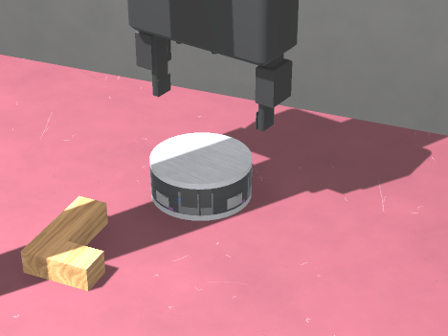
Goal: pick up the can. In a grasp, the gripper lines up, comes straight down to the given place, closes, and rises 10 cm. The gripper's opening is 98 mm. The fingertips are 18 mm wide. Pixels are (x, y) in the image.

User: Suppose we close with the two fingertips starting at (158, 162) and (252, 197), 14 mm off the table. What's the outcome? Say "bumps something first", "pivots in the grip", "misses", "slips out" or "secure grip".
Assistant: secure grip
